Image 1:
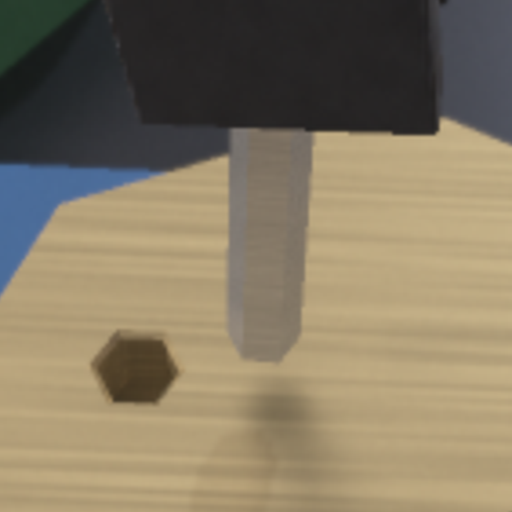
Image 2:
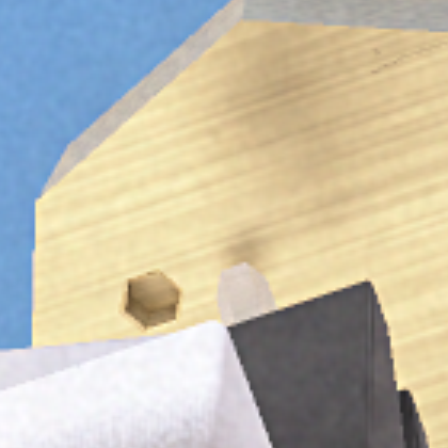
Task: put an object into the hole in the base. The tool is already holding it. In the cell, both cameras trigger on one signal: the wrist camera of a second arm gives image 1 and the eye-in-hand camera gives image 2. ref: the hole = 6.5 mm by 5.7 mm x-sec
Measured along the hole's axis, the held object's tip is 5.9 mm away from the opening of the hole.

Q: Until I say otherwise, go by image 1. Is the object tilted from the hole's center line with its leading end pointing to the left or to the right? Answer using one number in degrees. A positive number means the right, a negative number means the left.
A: -6

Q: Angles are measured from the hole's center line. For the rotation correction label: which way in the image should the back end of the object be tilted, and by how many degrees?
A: Left, 6°

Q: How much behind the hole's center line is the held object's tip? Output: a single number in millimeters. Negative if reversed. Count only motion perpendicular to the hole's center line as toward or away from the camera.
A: -3.0

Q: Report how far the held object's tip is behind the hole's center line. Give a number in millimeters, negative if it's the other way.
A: -3.0
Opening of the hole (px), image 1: (137, 367)
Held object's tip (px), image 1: (263, 335)
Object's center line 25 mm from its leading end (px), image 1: (271, 156)
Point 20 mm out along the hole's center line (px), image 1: (100, 233)
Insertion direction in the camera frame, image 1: [-0.04, 0.43, 0.90]
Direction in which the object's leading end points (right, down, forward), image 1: [-0.15, 0.43, 0.89]
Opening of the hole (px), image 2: (151, 302)
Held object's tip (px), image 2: (241, 287)
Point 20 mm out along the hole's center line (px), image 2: (136, 362)
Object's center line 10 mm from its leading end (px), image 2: (248, 311)
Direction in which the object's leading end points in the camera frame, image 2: [-0.10, -0.21, 0.97]
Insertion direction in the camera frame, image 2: [0.01, -0.25, 0.97]
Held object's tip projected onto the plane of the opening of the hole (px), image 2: (242, 271)
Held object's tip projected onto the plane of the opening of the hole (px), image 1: (270, 372)

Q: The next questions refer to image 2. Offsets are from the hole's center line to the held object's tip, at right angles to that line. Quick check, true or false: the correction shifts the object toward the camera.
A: False

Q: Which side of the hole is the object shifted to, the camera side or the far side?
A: The camera side, 5.2 mm.

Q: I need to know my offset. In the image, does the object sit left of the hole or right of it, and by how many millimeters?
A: Right of it, 9.0 mm

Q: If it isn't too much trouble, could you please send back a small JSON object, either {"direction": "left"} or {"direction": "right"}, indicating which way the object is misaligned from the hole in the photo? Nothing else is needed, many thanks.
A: {"direction": "right"}
